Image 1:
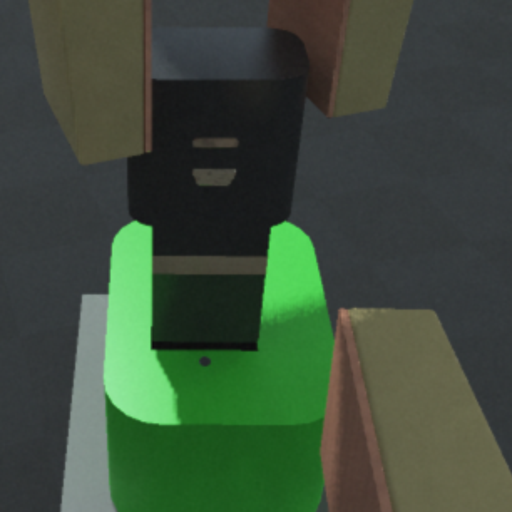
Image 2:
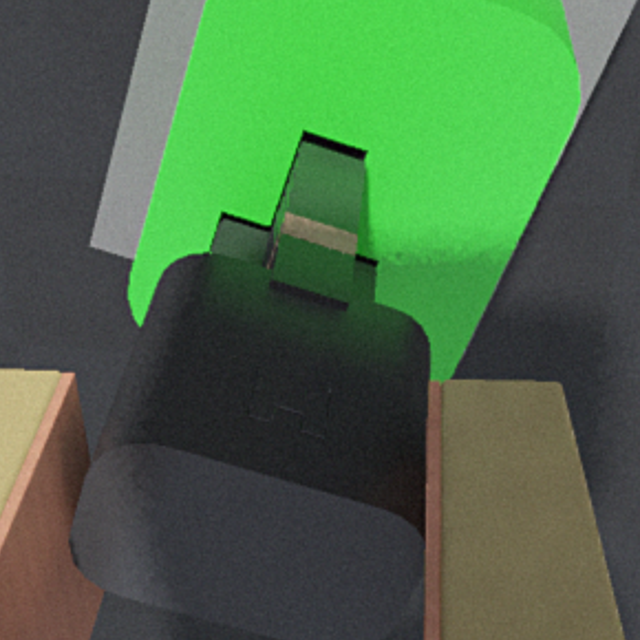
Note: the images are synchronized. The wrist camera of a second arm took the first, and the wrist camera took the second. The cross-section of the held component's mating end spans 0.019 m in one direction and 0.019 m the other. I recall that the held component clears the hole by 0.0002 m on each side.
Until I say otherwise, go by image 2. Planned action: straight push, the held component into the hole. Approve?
Yes. It's lined up and straight, so guide it straight in.
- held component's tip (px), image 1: (202, 307)
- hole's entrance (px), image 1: (201, 313)
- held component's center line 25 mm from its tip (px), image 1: (208, 198)
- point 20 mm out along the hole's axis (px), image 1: (206, 229)
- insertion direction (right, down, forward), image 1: [0.00, 0.78, 0.62]
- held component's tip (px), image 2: (309, 218)
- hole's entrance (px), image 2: (309, 211)
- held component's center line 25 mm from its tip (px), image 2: (284, 349)
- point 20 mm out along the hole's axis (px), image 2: (291, 310)
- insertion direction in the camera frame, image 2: [0.06, -0.55, 0.83]
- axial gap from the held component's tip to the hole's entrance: 1.6 mm
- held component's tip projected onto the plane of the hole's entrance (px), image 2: (310, 211)
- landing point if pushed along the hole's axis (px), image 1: (202, 313)
